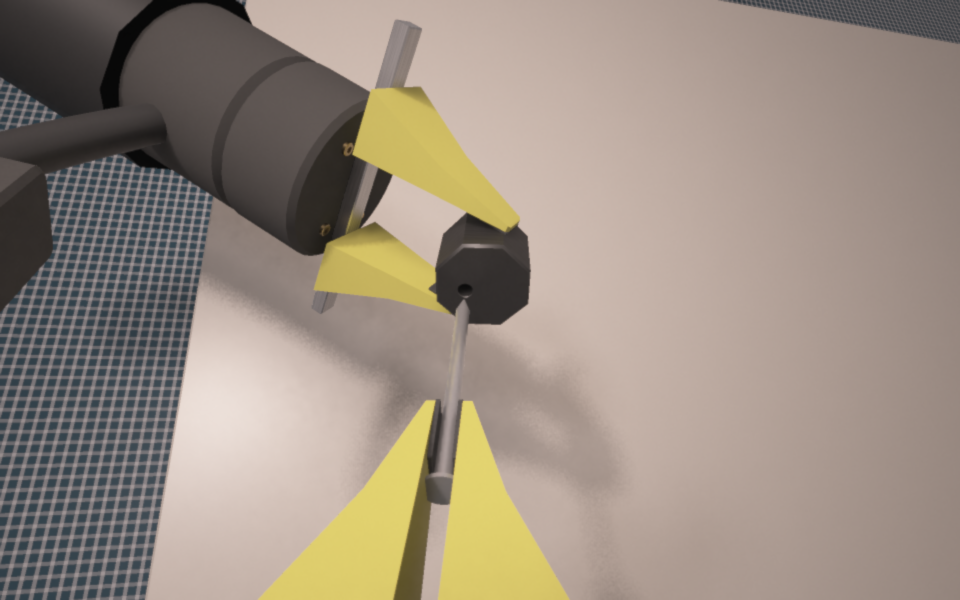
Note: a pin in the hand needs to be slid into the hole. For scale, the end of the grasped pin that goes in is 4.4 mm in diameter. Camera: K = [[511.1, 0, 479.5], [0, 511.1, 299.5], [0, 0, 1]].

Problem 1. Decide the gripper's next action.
It's lined up and straight, so push it straight in.
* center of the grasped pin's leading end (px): (464, 300)
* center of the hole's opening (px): (465, 290)
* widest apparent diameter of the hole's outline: 15 px
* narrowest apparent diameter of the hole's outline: 12 px
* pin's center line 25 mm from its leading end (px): (458, 346)
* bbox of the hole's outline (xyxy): [457, 284, 472, 296]
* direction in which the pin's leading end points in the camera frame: [0.04, -0.55, 0.84]
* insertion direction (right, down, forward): [0.04, -0.55, 0.84]
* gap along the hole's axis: 0.62 cm
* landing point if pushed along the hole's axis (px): (465, 290)
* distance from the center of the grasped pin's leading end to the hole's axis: 0.00 cm
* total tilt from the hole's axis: 0.1°
